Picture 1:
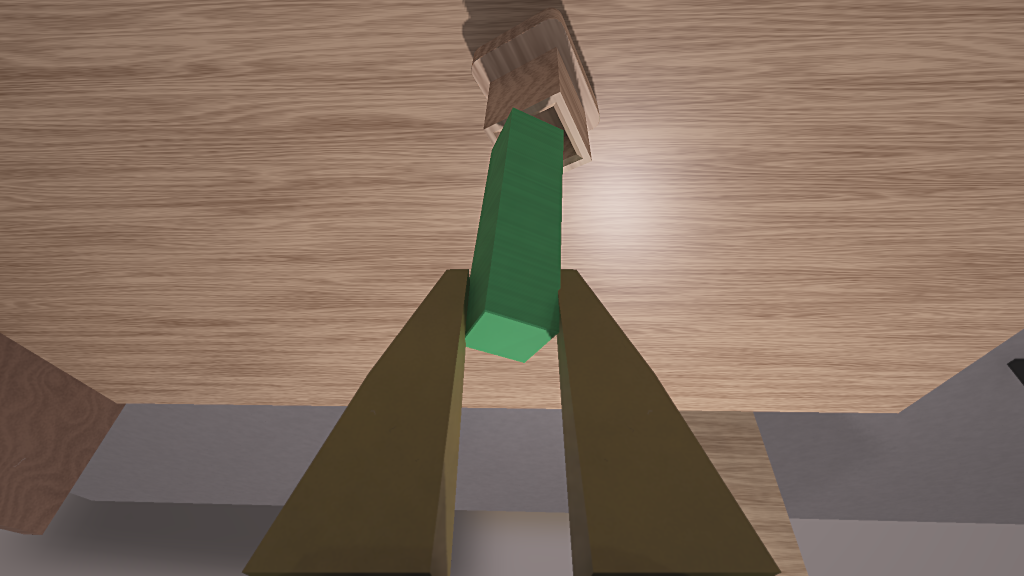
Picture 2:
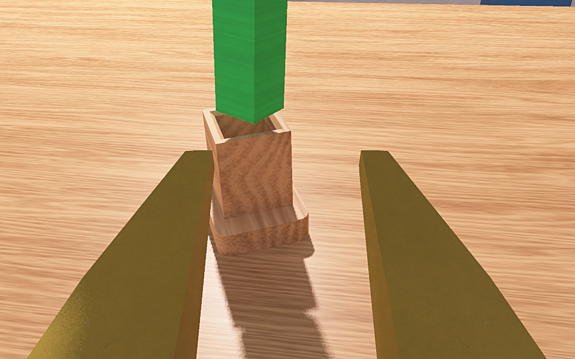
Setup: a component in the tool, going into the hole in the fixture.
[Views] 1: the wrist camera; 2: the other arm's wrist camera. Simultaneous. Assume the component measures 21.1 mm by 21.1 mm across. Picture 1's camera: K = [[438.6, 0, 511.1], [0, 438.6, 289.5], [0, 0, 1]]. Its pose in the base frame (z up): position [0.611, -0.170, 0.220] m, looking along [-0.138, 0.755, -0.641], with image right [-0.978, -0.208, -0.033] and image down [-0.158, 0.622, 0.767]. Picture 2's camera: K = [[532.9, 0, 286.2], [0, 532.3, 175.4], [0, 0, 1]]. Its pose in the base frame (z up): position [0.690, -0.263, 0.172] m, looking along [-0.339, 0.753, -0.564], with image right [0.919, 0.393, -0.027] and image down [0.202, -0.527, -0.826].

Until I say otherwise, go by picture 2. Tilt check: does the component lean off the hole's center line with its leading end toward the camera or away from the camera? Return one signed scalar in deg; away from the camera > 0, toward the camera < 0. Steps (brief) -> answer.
Leading end at (250, 110)
30 mm back along its center line: (250, 42)
If it were straight, that would be at (245, 44)
The difference has a component of 1.5 px away from the camera
At about 0.87 px/mm, that's 1.5 / 0.87 = 1.7 mm
Its back end leans asin(1.7 / 30) = 3° that way, so its leading end points toward the camera
Final answer: -3

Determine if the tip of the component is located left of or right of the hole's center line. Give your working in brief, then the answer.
Leading end at (250, 110), hole at (244, 119)
Gap along the axis ≈ 9.8 mm
Pushed straight in, it lands at (251, 129)
Its miss has a component of 5.9 px right
Scale that way ≈ 2.2 px/mm
Offset = 5.9 / 2.2 = 2.7 mm
Final answer: Right

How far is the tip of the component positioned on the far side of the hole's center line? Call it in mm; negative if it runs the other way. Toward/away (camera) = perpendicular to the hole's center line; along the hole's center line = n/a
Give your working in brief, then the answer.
Picture 2: leading end at (250, 110), hole at (244, 119)
Picture 1: leading end at (526, 140), hole at (539, 145)
Let g be the gap along the axis, d the offset away from picture 2's camera, and s the offset to the right in picture 2
s ≈ 2.7 mm
In picture 2 it looks 4.0 mm out along the axis: 0.88 g + 0.47 d = 4.0
In picture 1 it looks -2.3 mm out along the axis: 0.53 g + 0.83 d + 0.2 s = -2.3
Solving: g = 9.7 mm, d = -9.6 mm
Final answer: -9.6

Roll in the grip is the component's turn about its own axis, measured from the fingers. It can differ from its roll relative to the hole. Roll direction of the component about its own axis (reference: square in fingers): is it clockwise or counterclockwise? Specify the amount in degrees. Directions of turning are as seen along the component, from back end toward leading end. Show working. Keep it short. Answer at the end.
Across its leading end, its midline runs from (231, 103) to (269, 116)
Square in the fingers, that would run from (226, 107) to (273, 112)
So it's rolled about 24° clockwise
Final answer: Clockwise, 24°

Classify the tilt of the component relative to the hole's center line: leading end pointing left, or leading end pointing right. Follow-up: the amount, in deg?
Left, 4°

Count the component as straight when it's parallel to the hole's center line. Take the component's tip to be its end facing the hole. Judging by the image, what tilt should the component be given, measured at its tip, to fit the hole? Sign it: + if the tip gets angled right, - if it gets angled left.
4°
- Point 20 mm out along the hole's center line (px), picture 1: (539, 174)
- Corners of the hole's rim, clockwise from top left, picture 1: (499, 134), (553, 108), (577, 156), (526, 178)
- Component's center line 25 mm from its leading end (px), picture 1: (522, 182)
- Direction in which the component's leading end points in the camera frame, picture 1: [0.08, -0.81, 0.58]
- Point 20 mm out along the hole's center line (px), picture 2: (241, 79)
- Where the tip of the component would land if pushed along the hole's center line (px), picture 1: (526, 126)

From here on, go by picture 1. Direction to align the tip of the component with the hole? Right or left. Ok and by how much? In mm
Right, 5.1 mm

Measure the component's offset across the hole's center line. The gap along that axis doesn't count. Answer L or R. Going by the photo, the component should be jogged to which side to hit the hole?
R
